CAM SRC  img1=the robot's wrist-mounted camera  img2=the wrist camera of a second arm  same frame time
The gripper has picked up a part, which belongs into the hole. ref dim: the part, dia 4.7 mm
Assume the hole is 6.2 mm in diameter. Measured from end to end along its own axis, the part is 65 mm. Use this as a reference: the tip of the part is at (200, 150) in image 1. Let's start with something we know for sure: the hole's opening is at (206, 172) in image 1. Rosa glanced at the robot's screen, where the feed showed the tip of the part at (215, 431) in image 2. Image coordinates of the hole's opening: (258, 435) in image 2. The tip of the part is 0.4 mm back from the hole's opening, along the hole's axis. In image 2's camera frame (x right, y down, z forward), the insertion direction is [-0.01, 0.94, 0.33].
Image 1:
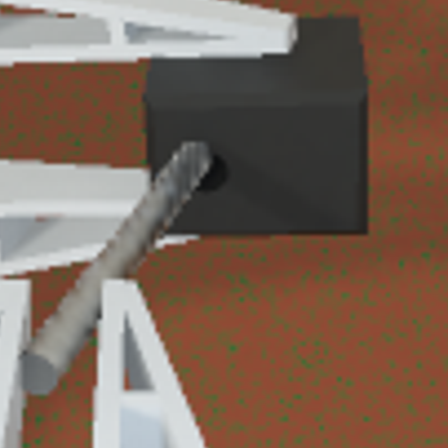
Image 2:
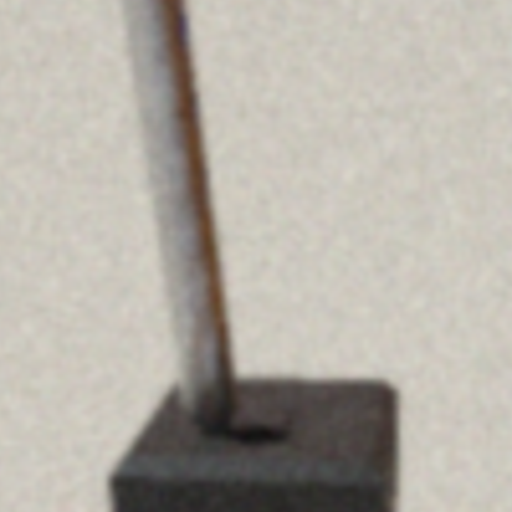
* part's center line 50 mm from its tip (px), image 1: (82, 310)
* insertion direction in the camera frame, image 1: [0.05, -0.51, 0.86]
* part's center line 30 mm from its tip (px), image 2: (163, 72)
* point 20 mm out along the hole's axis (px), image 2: (256, 193)
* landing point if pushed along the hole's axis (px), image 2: (215, 436)
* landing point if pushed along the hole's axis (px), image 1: (200, 149)
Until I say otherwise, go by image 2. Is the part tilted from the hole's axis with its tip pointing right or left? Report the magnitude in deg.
right, 6 degrees
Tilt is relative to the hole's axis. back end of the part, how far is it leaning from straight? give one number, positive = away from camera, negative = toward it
-11°
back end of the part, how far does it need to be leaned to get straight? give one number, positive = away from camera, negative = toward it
+11°
